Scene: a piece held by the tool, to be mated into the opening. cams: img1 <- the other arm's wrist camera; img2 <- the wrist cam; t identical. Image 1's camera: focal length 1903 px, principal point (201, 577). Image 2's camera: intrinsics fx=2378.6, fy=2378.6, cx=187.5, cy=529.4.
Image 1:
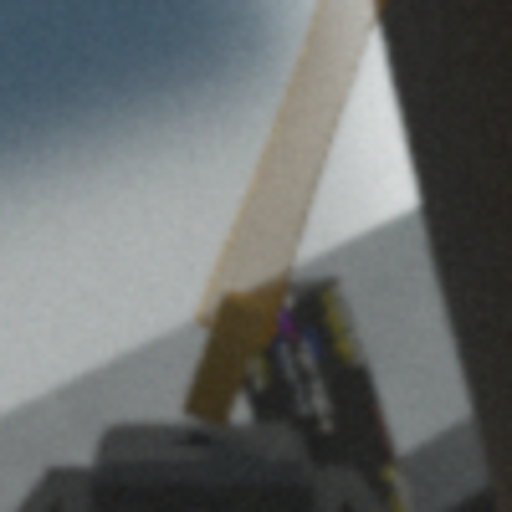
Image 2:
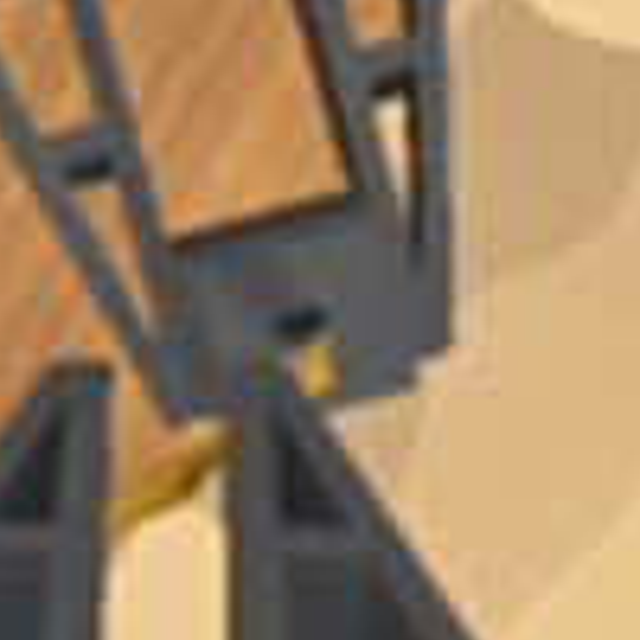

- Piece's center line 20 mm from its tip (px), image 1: (282, 188)
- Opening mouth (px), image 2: (304, 337)
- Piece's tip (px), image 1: (201, 414)
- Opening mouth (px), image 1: (201, 438)
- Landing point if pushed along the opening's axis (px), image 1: (201, 432)

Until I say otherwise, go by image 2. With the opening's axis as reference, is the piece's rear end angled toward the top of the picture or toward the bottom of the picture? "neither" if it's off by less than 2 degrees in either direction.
neither

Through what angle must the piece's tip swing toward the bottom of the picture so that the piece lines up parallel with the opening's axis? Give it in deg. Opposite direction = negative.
1.2
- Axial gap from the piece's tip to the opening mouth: 2 mm
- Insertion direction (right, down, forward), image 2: [-0.08, -0.23, 0.97]
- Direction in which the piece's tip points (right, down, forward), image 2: [0.26, -0.24, 0.93]
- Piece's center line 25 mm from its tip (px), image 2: (242, 421)
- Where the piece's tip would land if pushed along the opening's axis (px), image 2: (310, 361)
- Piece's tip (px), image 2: (313, 364)
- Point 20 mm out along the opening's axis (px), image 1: (200, 195)

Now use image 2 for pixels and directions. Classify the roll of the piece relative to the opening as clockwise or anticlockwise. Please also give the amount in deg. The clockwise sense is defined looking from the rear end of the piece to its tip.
Hard to tell from this view: probably between 4.0 degrees anticlockwise and 37.0 degrees anticlockwise. I'd look again from closer, or from another side.
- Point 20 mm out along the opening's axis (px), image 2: (336, 375)

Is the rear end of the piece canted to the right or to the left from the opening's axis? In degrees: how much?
19.7 degrees left

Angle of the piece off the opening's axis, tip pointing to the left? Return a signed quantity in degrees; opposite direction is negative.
-19.7

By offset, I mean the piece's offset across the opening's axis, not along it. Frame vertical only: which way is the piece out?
Toward the bottom

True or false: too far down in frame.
True

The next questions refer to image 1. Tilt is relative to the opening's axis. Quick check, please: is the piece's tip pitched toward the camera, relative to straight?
No

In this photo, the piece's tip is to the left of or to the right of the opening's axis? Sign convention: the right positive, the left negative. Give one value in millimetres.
0
